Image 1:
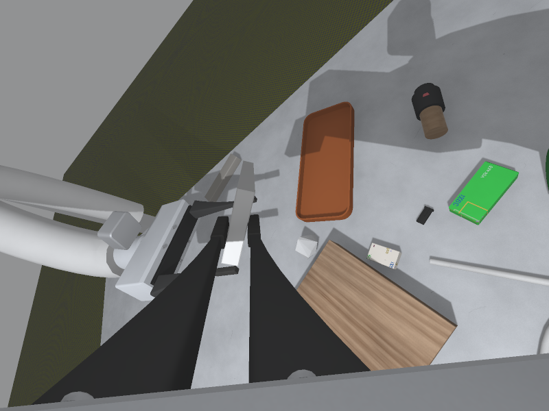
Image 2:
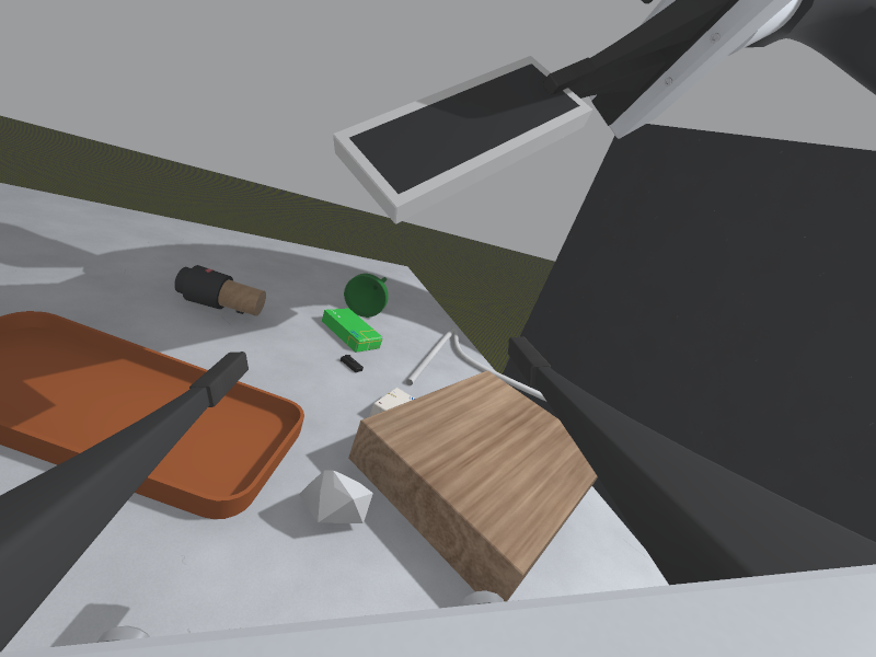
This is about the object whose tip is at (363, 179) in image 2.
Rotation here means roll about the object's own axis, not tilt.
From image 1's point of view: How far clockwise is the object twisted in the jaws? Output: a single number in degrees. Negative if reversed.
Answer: 15.2

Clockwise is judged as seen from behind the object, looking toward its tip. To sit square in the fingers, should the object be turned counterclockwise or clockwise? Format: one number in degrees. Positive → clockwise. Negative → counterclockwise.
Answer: -15.2

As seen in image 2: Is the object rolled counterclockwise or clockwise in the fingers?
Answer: Counterclockwise

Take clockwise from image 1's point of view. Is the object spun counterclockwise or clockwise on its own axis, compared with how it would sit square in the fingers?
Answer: Clockwise
